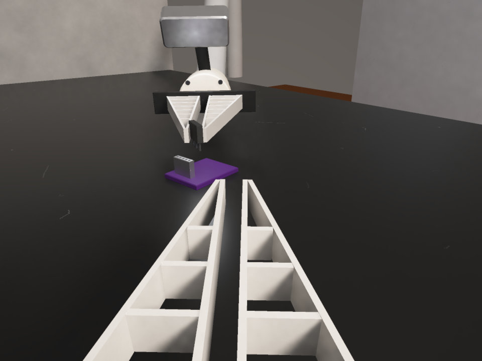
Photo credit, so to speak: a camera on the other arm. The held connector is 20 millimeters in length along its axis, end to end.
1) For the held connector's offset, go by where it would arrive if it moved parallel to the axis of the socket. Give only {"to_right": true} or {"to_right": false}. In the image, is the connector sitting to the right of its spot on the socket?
{"to_right": true}
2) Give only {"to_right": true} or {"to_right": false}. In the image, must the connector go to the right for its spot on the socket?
{"to_right": false}
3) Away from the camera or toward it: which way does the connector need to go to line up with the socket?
away
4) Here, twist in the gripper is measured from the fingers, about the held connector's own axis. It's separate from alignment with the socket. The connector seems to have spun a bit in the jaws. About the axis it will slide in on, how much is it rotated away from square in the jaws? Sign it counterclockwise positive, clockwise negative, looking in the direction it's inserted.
24°
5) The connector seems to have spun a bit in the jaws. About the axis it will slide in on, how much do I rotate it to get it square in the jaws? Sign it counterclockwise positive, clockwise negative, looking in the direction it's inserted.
-24°
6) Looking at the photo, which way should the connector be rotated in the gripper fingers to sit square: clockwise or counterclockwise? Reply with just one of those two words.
clockwise
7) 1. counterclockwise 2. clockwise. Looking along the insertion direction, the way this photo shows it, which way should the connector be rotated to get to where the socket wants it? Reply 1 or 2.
1
